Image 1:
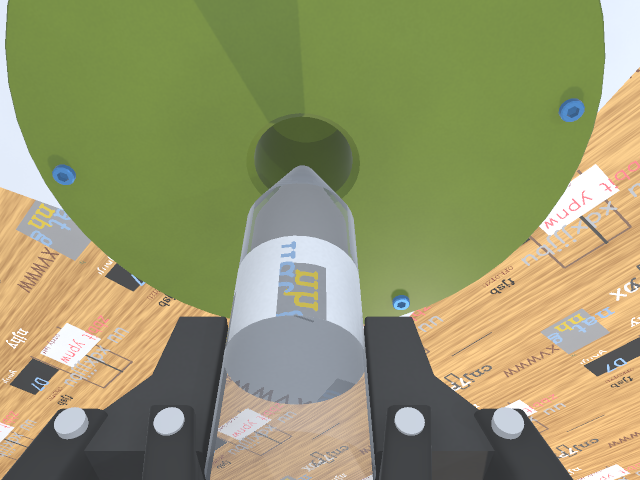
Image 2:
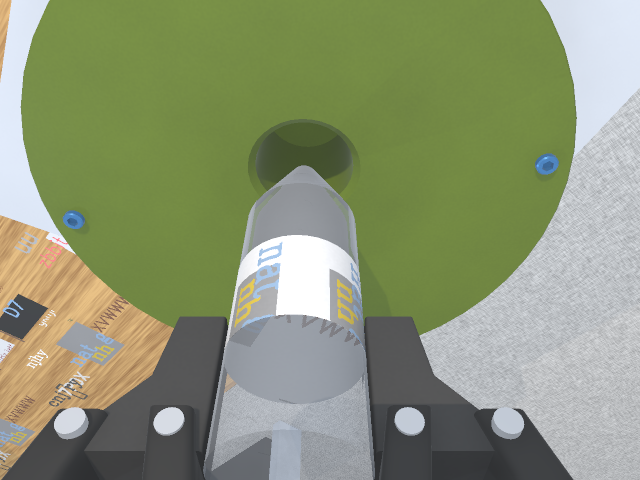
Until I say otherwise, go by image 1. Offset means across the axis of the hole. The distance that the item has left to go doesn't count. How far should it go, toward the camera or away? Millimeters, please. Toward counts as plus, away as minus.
+1 mm
